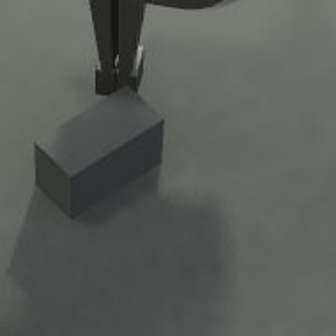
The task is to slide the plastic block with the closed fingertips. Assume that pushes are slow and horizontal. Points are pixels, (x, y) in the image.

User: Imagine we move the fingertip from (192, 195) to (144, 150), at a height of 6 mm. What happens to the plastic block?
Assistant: It slides, and turns counterclockwise by about 30° (seen from above).
